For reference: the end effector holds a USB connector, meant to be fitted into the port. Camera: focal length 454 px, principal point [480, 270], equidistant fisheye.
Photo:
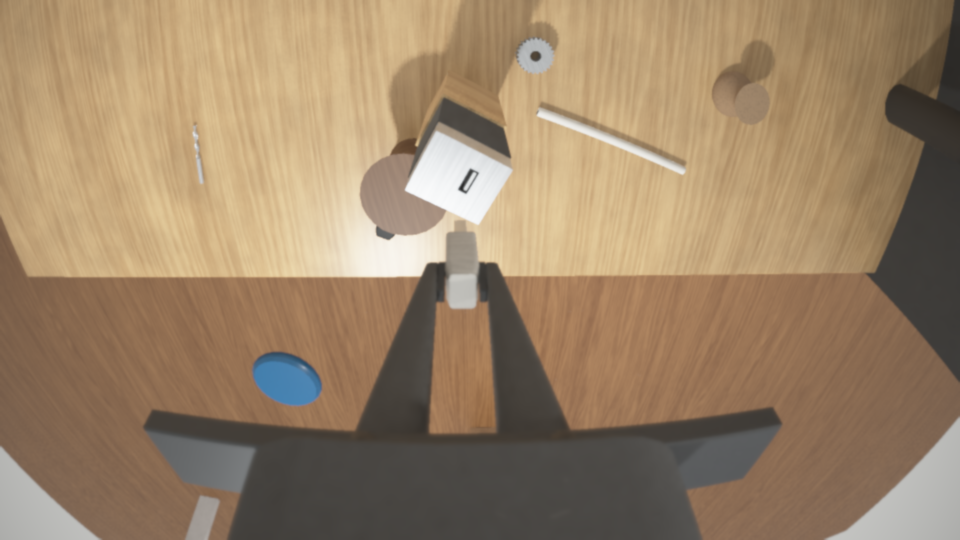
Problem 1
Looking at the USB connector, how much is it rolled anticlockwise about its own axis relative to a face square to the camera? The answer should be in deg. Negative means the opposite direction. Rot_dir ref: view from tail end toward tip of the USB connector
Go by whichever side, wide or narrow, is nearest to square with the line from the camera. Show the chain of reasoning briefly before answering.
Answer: Across its tip, its midline runs from [454, 234] to [466, 234]
Square to the camera, that would run from [454, 234] to [466, 233]
So it's rolled about 2° clockwise
Answer: -2

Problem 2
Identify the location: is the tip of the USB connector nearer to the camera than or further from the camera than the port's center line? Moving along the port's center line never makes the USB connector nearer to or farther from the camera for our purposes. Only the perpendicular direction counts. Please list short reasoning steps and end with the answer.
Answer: Tip at [460, 234], port at [468, 181]
Gap along the axis ≈ 42.2 mm
Pushed straight in, it lands at [461, 187]
Its miss has a component of 6.5 px further from the camera
Scale that way ≈ 2.03 px/mm
Offset = 6.5 / 2.03 = 3.2 mm
Answer: Further

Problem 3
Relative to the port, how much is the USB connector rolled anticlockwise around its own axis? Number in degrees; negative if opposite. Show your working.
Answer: Across its tip, its midline runs from [454, 234] to [466, 234]
Matched to the port, that would run from [454, 231] to [465, 236]
So it's rolled about 28° anticlockwise
Answer: 28

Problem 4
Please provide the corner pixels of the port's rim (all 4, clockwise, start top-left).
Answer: [470, 167], [479, 172], [466, 194], [456, 190]

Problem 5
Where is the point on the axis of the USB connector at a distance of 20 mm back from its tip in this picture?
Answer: [461, 264]

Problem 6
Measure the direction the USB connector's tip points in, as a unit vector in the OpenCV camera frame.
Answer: [-0.06, -0.57, 0.82]

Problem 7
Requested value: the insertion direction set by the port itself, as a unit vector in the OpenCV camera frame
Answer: [-0.02, -0.56, 0.83]

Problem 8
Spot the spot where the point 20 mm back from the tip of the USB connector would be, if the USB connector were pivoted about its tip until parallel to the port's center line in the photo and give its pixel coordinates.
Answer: [459, 264]
